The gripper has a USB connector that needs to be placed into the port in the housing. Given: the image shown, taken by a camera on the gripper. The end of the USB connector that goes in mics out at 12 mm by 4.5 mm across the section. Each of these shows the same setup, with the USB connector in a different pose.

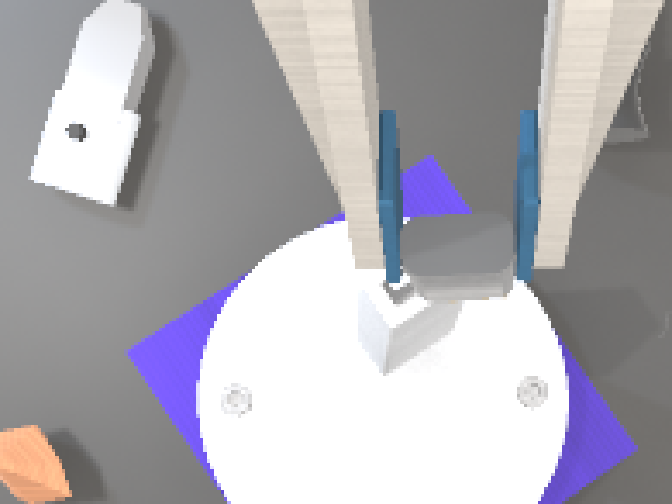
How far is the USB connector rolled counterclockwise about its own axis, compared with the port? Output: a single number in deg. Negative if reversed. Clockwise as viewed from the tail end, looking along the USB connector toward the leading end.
-32

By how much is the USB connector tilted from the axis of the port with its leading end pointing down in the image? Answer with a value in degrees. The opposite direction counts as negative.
-5

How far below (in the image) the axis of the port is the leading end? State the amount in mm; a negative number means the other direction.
+9

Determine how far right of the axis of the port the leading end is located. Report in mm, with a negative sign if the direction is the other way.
+5

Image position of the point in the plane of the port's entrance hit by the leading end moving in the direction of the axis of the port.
(450, 326)

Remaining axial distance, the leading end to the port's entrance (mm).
Hard to tell from nearly end-on: roughly 18 to 43 mm. A side view would help.

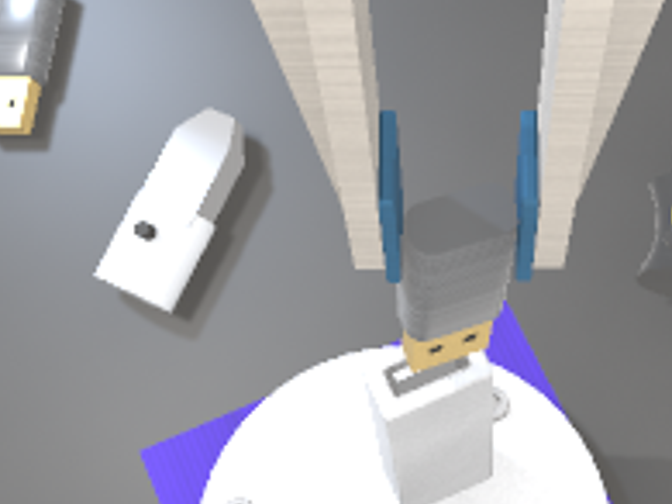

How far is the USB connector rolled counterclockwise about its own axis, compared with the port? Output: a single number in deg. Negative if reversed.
-3

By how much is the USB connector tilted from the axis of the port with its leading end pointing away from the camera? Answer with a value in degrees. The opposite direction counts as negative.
-3

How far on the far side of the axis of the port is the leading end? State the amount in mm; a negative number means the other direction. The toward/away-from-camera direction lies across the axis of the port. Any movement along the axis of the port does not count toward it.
0

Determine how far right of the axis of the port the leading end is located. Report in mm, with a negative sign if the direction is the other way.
+3

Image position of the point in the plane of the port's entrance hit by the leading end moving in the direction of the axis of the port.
(446, 366)

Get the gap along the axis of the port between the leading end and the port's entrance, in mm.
7 mm

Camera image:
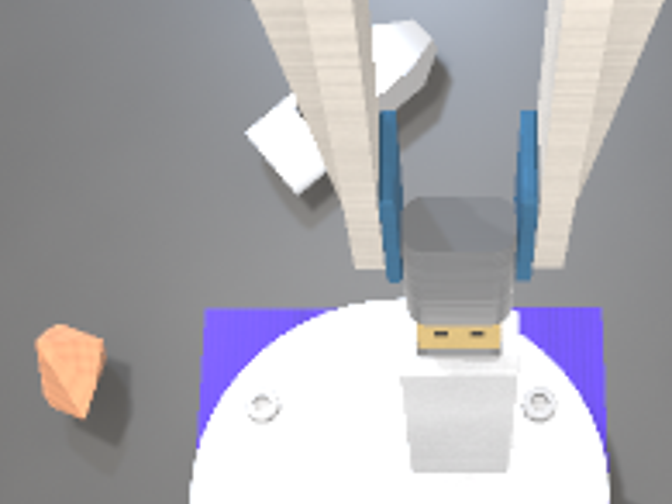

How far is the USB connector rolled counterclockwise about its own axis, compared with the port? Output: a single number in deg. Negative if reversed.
0

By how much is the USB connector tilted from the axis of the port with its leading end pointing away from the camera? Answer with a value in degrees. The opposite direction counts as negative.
0

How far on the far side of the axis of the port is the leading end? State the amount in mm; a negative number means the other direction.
0

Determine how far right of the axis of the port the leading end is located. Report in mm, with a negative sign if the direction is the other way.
0

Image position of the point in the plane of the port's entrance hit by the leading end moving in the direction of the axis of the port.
(459, 341)

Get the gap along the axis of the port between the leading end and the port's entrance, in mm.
3 mm

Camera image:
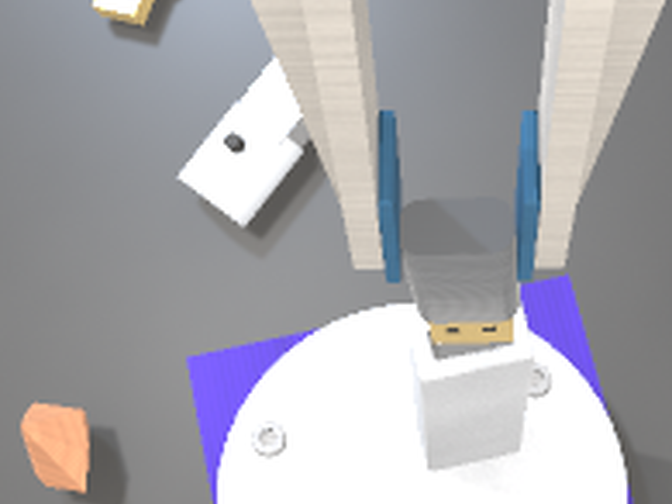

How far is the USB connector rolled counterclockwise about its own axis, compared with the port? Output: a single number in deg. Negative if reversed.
-13

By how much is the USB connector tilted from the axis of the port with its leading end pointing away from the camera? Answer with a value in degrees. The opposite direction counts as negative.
+1

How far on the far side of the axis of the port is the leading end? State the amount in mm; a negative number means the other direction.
-1

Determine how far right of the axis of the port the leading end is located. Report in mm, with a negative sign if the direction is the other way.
0

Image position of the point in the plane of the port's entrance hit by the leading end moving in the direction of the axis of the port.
(472, 346)

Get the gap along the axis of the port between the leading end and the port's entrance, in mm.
7 mm

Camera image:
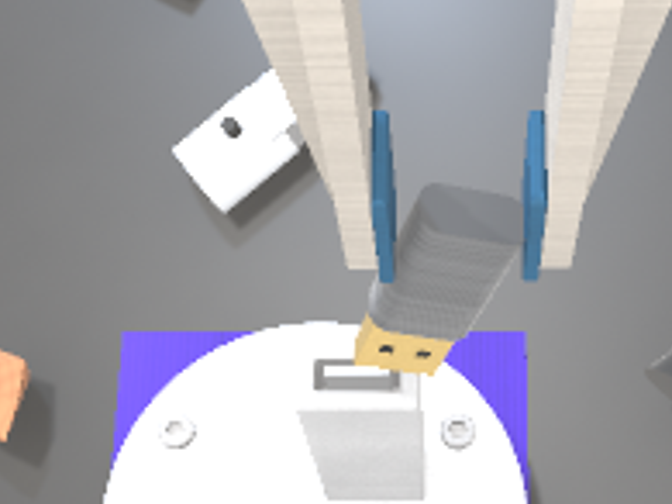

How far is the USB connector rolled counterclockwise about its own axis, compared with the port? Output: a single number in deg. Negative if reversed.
0

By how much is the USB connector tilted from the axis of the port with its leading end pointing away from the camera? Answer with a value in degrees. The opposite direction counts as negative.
-7

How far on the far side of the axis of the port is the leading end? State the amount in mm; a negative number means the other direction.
+1

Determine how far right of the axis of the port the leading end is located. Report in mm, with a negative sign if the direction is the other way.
+6

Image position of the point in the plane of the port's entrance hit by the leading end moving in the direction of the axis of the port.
(394, 363)

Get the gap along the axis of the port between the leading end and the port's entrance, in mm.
2 mm

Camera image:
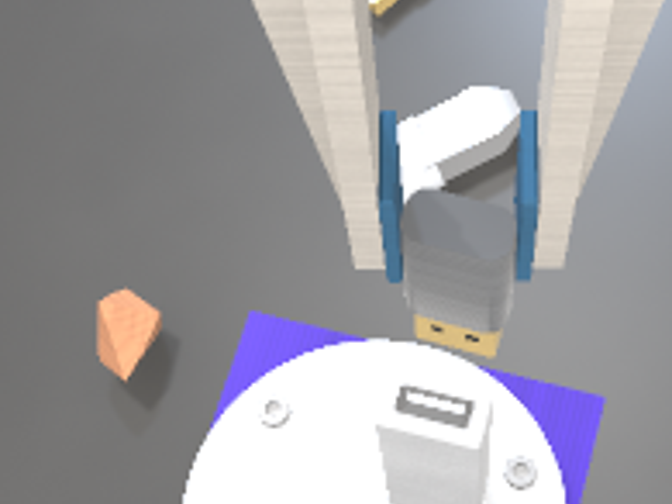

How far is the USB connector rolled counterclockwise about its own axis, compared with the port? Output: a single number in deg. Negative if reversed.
-2

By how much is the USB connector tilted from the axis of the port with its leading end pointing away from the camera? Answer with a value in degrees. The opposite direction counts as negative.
0

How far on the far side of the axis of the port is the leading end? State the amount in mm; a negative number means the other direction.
+2

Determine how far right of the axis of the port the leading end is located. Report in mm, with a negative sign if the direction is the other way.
+4

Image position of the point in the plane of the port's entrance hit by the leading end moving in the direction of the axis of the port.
(459, 392)

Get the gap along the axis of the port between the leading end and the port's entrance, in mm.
25 mm

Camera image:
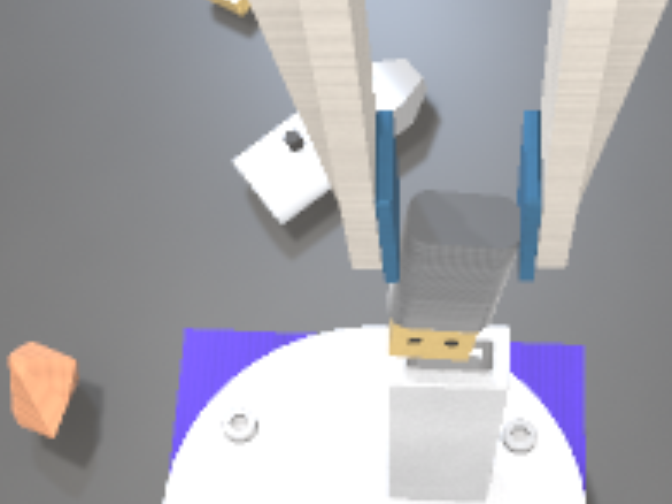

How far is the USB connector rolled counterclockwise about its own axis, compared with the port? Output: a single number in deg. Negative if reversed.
+2

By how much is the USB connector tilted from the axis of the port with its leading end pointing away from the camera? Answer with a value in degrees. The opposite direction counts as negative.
-1

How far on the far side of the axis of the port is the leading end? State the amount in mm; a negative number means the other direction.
0

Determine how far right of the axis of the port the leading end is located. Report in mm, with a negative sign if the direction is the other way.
-3

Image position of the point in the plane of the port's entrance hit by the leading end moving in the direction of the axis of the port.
(427, 352)

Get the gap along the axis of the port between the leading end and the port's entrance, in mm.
2 mm
